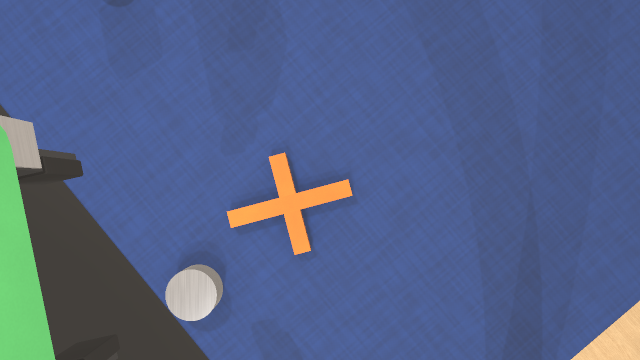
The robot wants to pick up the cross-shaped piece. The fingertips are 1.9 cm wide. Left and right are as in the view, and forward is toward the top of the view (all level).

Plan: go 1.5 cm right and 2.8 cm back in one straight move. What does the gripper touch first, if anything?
Nothing
